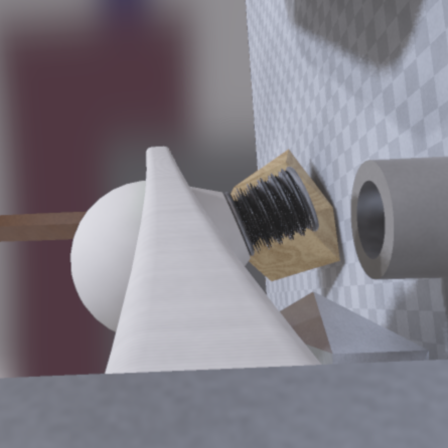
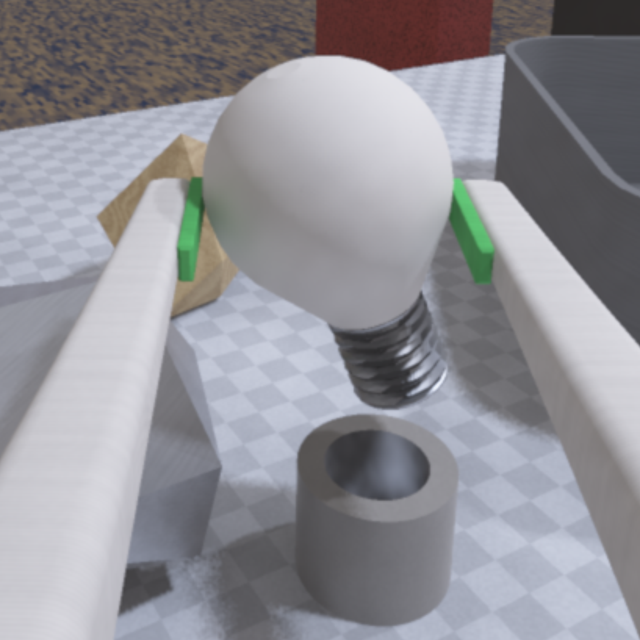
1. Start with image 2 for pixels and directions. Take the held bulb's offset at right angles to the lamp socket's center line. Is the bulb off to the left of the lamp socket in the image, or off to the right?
It's off to the right.
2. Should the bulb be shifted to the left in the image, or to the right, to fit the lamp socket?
It should be shifted to the left.
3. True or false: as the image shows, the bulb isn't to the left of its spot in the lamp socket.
True
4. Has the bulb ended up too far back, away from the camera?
Yes
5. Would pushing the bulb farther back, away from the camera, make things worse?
Yes
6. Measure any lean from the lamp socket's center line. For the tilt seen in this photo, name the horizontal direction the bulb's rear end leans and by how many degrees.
Left, 19.8°
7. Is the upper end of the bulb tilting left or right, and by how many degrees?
Left, 19.8 degrees
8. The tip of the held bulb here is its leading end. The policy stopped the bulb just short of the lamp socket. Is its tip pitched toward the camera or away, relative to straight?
Its tip is pitched away from the camera.
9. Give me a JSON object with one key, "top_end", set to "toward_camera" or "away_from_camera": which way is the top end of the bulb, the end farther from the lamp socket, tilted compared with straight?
{"top_end": "toward_camera"}
